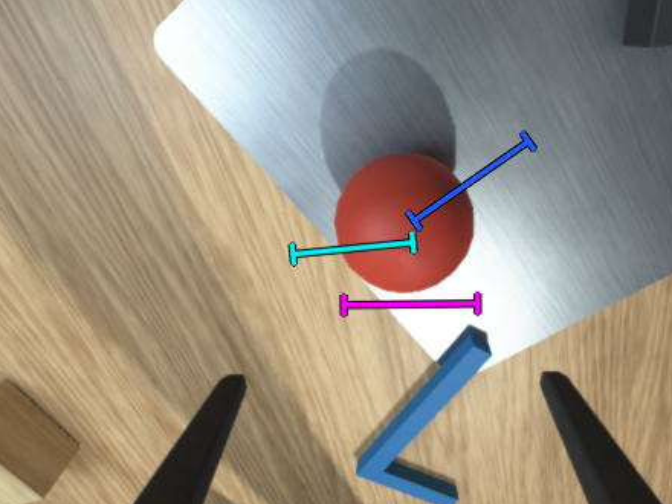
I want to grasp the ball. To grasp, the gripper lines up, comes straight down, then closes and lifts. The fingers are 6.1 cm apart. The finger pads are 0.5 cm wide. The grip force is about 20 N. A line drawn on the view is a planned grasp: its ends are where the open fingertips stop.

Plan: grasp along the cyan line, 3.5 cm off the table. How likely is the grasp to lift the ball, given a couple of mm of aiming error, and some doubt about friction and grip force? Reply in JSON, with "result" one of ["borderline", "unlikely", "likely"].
{"result": "unlikely"}
